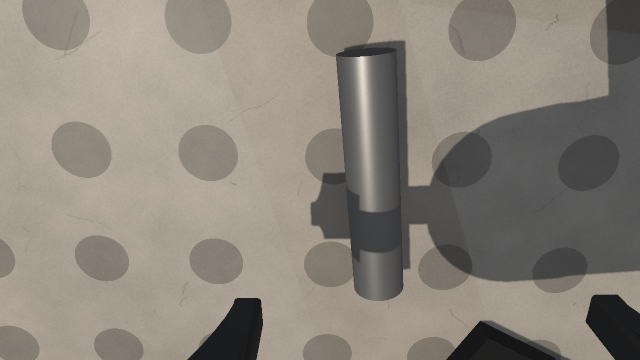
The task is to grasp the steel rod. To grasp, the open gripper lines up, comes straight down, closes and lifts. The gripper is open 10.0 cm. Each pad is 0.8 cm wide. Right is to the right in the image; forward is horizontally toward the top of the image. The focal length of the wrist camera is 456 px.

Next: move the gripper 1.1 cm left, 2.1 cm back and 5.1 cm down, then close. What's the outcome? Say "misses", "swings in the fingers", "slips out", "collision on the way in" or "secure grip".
secure grip

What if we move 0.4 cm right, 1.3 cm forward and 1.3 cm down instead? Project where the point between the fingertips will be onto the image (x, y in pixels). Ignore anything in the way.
[430, 250]

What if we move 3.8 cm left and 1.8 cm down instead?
[303, 274]

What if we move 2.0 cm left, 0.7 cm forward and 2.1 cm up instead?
[366, 339]

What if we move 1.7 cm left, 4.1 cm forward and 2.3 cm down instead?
[367, 157]

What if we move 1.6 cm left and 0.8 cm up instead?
[373, 326]

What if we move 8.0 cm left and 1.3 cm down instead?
[179, 283]

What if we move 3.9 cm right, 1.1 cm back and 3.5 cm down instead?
[505, 274]
